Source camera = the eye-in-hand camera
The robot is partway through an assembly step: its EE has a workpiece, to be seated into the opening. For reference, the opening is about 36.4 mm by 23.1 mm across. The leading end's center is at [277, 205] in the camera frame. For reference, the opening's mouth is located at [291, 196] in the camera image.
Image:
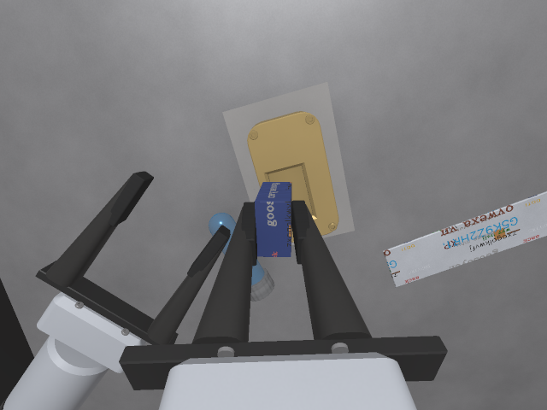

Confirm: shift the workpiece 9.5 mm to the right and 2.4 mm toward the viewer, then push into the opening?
No. Swing the workpiece's back end 4 deg to the right, pivoting on its leading end. Twist it 13 deg anticlockwise, as seen from its back end. Then make that move, and slide it straight in.

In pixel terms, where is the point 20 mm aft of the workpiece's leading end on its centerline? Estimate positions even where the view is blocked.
[275, 216]

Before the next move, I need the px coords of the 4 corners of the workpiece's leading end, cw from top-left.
[262, 182], [291, 181], [292, 227], [264, 227]

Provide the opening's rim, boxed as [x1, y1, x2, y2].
[267, 166, 313, 224]

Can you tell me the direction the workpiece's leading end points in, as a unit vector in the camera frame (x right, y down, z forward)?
[0.09, -0.34, 0.94]

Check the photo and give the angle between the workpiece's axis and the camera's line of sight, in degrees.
20

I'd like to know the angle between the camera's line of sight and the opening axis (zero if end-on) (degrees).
18

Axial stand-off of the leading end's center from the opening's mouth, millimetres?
8.2 mm

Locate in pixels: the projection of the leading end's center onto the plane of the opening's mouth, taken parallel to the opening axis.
[277, 201]
